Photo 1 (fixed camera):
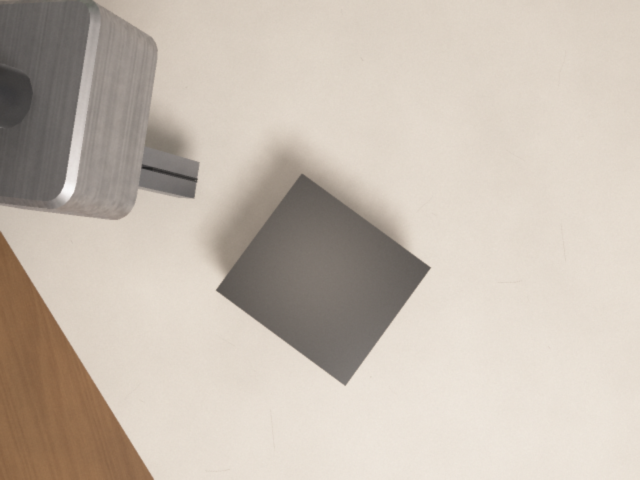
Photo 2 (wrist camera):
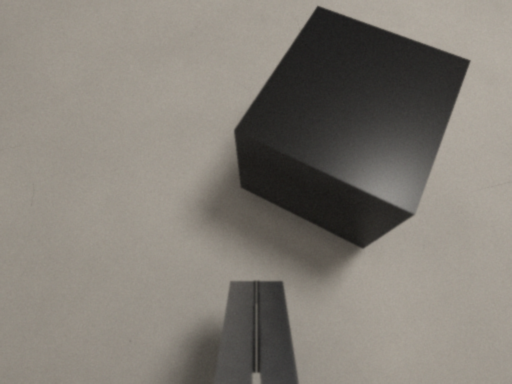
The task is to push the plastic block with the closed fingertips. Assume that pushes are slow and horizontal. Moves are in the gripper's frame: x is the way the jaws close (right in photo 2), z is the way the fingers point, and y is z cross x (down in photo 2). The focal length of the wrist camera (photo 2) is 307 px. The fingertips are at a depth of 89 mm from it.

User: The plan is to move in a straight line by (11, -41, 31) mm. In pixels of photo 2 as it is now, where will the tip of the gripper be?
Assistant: (288, 141)

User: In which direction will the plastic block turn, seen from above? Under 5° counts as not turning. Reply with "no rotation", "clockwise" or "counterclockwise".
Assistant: clockwise

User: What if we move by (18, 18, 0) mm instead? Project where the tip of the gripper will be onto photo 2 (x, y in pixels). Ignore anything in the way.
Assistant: (315, 347)

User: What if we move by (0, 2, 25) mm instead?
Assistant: (256, 260)

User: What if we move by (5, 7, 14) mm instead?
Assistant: (272, 289)

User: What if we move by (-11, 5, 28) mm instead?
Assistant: (227, 264)
